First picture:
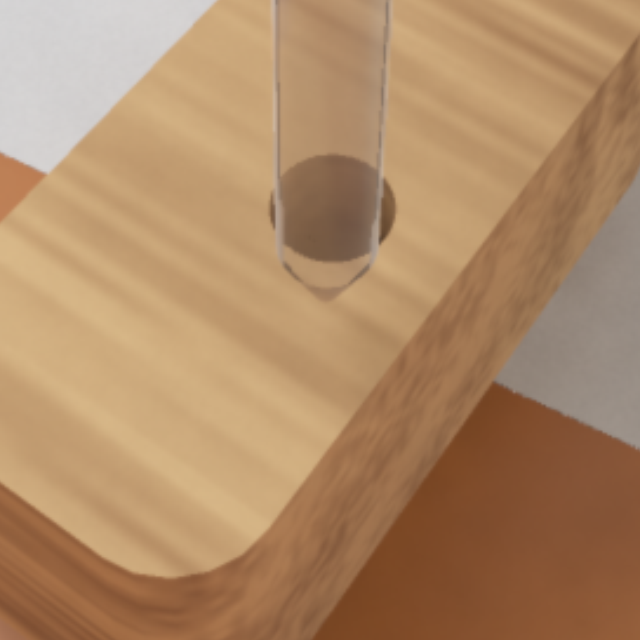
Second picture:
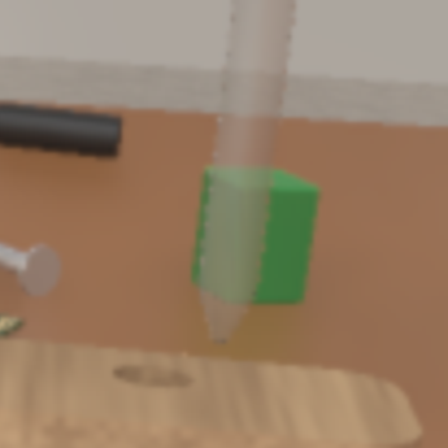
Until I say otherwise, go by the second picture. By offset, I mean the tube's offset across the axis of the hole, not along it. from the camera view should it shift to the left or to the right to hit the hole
to the left

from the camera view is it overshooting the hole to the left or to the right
to the right

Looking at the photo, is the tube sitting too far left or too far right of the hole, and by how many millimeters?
Too far right, 9.1 mm

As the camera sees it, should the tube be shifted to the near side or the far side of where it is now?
the near side
